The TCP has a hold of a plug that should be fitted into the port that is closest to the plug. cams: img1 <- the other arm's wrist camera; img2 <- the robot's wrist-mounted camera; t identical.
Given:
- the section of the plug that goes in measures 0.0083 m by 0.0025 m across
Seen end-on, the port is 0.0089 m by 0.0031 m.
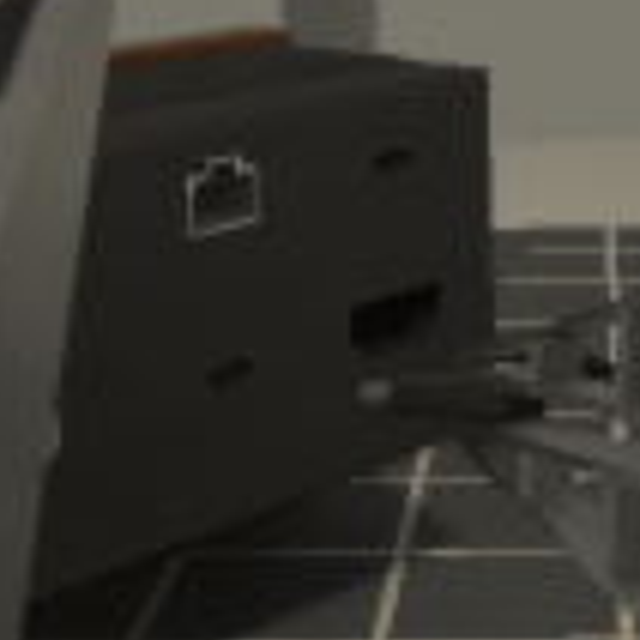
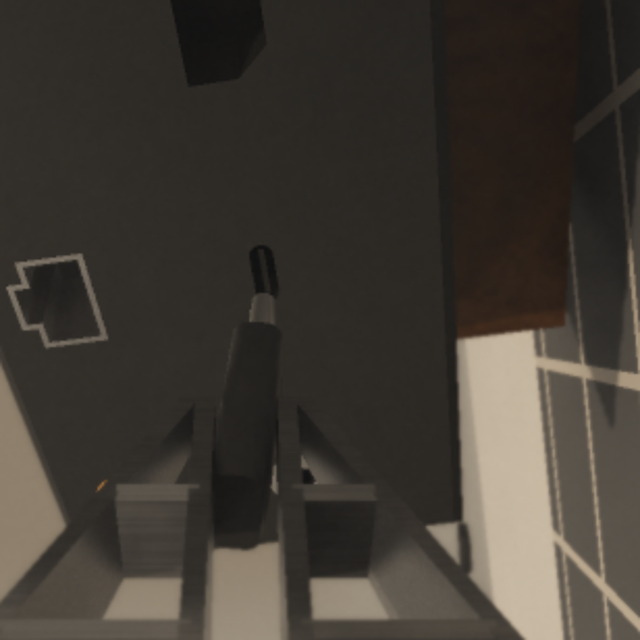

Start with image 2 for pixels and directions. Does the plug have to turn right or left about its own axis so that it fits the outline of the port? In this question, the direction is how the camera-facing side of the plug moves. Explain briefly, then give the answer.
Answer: Across its leading end, its midline runs from [252, 321] to [275, 323]
Matched to the port, that would run from [252, 323] to [274, 321]
So it's rolled about 9° right
Final answer: left

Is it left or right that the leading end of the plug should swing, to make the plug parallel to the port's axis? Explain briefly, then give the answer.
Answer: Leading end at [263, 322]
20 mm back along its center line: [246, 449]
If it were straight, that would be at [266, 446]
The difference has a component of 20.3 px left
At about 10.4 px/mm, that's 20.3 / 10.4 = 2.0 mm
Its rear end leans asin(2.0 / 20) = 6° that way, so its leading end points right
Final answer: left

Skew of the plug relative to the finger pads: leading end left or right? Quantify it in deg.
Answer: 6° right

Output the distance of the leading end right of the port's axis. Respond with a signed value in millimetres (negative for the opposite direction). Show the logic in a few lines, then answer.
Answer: Leading end at [263, 322], port at [264, 274]
Gap along the axis ≈ 22.4 mm
Pushed straight in, it lands at [261, 214]
Its miss has a component of 1.7 px left
Scale that way ≈ 7.89 px/mm
Offset = 1.7 / 7.89 = 0.2 mm
Final answer: -0.2

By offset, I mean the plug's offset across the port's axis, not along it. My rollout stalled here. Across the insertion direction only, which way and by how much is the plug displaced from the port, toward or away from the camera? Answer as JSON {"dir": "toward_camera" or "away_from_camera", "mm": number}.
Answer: {"dir": "toward_camera", "mm": 8.8}

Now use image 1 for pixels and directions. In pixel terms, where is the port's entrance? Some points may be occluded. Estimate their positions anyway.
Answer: [230, 374]

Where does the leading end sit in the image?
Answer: [378, 391]

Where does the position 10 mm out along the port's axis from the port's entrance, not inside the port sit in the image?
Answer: [277, 385]

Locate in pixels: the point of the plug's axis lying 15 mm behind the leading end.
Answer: [453, 398]

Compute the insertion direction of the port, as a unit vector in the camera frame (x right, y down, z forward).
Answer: [-0.79, -0.07, 0.61]

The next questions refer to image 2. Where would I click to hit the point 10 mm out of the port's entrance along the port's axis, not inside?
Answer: [265, 320]

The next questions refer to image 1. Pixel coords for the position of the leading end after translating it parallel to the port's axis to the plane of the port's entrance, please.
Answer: [272, 367]
